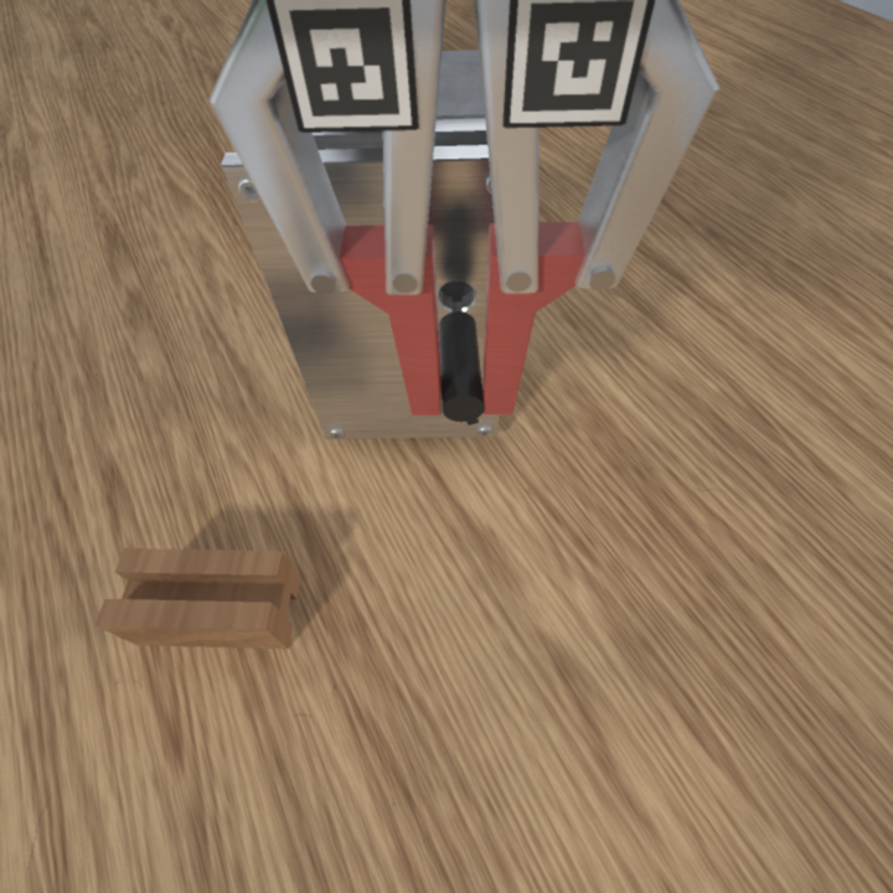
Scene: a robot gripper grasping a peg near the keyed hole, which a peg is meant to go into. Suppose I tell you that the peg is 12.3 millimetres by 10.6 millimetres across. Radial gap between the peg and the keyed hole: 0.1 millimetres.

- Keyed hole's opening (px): (456, 296)
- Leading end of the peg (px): (457, 326)
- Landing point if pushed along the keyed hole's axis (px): (456, 296)
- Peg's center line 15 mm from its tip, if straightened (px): (458, 366)
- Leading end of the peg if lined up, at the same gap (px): (457, 326)

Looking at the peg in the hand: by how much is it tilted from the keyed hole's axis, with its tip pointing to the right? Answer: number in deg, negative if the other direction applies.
-2.2

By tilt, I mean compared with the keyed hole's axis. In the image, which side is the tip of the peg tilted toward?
Left

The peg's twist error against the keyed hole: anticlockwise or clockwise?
The twist error is anticlockwise.
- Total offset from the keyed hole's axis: 0.1 mm
